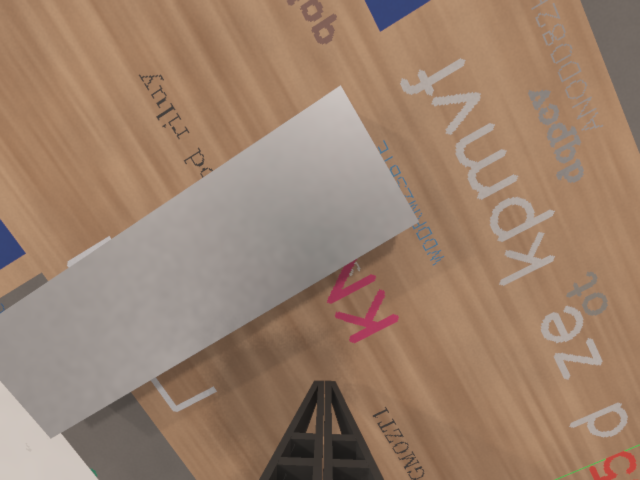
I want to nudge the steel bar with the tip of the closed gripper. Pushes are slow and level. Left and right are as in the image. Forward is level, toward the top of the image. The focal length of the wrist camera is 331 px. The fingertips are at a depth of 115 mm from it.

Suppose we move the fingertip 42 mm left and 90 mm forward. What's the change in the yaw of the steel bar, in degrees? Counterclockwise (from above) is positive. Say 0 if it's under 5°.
48

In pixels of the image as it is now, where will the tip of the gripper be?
(183, 112)

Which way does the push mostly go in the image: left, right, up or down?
up
